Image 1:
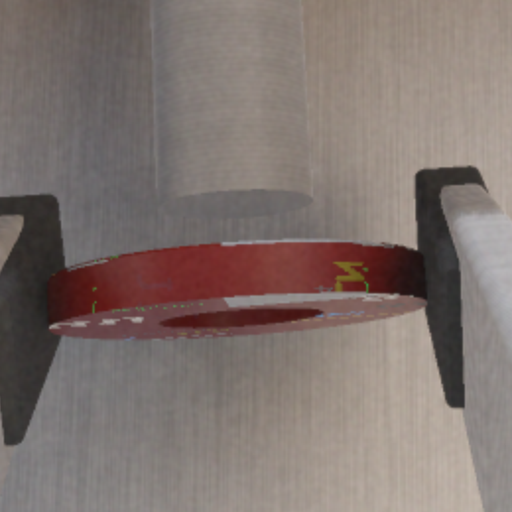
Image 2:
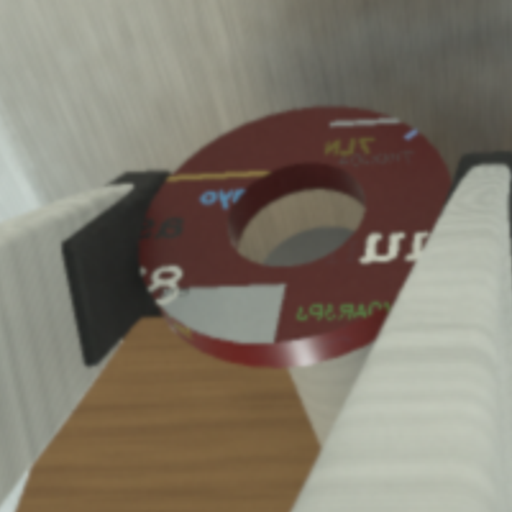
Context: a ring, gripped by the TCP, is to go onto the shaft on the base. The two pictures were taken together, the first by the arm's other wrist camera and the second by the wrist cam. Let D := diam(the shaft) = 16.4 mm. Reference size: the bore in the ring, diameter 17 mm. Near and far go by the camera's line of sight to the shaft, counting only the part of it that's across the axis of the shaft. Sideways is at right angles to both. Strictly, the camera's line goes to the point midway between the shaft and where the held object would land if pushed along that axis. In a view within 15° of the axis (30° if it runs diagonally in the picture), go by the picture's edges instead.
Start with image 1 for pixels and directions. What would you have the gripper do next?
It's lined up and straight, so push it straight on.

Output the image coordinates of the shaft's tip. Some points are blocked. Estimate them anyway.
(235, 205)

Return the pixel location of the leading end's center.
(239, 269)

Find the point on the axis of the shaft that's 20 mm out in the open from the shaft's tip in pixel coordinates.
(244, 398)

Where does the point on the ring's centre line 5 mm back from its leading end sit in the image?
(242, 318)

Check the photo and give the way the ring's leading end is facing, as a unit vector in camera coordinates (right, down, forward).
[-0.08, -0.96, 0.26]

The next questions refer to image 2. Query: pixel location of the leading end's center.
(305, 239)

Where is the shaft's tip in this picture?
(318, 273)

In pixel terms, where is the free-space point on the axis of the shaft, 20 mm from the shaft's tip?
(281, 165)

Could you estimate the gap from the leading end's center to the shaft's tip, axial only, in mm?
6.9 mm

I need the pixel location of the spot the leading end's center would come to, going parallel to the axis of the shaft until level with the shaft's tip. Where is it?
(317, 273)

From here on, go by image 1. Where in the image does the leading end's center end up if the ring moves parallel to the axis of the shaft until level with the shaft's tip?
(236, 204)

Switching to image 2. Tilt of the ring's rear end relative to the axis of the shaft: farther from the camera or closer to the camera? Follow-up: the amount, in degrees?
0°
